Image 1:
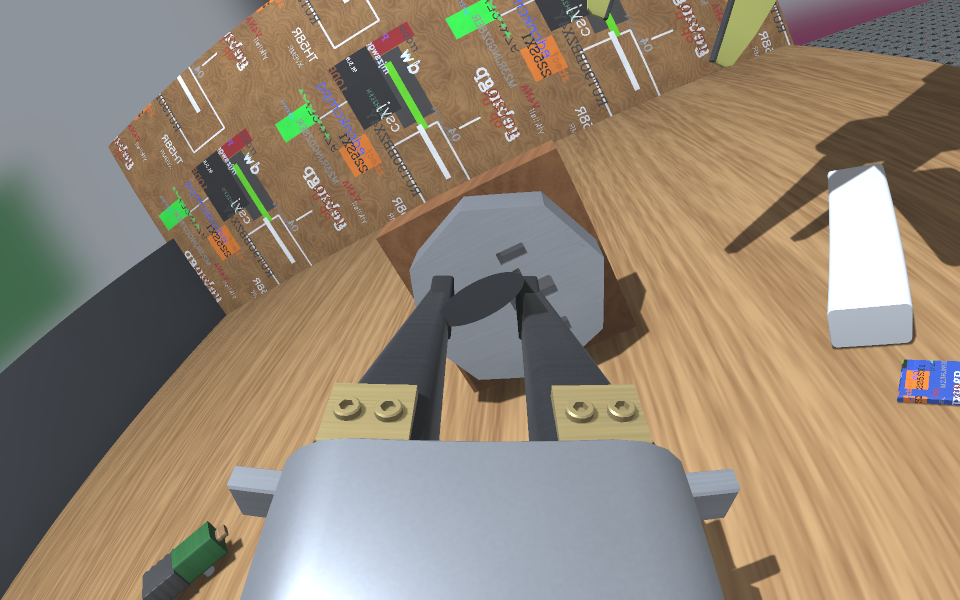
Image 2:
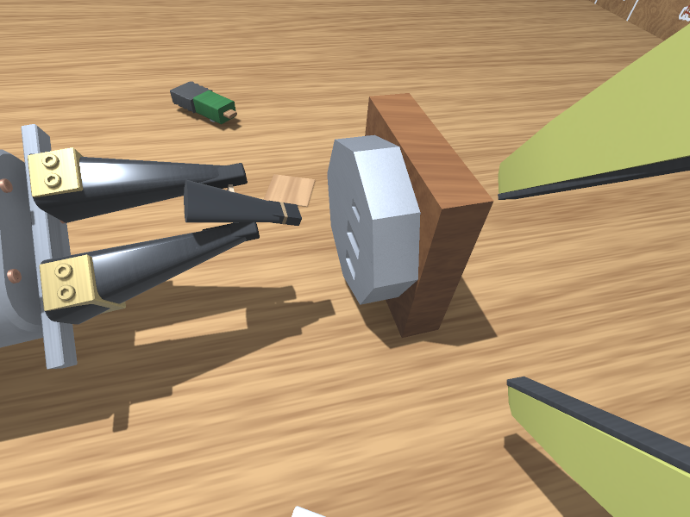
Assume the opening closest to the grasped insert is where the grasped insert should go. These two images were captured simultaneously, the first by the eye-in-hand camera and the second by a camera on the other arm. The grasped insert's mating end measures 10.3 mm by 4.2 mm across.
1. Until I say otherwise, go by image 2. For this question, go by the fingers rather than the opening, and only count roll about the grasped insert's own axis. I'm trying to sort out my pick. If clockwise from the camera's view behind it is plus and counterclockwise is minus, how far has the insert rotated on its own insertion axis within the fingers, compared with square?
-29°
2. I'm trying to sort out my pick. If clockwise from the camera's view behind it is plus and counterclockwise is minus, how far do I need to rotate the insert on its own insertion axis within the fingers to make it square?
29°
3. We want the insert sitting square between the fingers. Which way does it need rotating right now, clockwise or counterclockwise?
It needs rotating clockwise, by 29°.
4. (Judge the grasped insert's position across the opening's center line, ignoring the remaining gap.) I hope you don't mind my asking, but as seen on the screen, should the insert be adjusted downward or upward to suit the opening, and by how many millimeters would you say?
Downward, 2 mm
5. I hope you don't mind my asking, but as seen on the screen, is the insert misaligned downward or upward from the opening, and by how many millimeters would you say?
Upward, 2 mm
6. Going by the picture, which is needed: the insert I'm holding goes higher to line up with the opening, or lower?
lower
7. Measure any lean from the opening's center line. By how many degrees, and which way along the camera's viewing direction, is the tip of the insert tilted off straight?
14° away from the camera
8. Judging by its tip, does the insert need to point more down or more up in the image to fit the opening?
up
